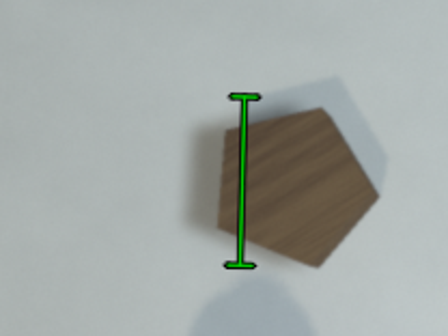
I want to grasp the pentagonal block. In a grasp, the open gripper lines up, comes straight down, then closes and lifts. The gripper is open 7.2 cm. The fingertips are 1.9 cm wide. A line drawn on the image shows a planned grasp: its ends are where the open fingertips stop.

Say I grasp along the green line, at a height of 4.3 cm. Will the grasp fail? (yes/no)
yes
